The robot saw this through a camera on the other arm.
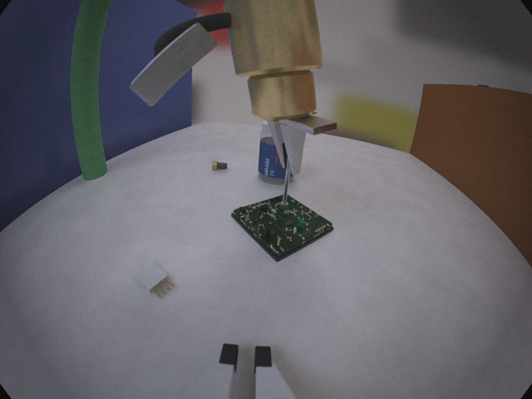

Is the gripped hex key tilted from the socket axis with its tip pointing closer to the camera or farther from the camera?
farther
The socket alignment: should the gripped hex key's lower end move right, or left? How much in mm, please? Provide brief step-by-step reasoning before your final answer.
Tip at (284, 202), socket at (284, 203)
Gap along the axis ≈ 0.7 mm
Pushed straight in, it lands at (284, 202)
Its miss has a component of 0.3 px left
Scale that way ≈ 0.84 px/mm
Offset = 0.3 / 0.84 = 0.4 mm
Answer: 0.4 mm right
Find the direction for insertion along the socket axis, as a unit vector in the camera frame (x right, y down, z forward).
[-0.08, 0.87, 0.49]
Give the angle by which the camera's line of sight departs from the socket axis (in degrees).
60
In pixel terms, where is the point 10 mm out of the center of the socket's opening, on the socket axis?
(285, 195)
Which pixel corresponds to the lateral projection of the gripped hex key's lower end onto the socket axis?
(284, 202)
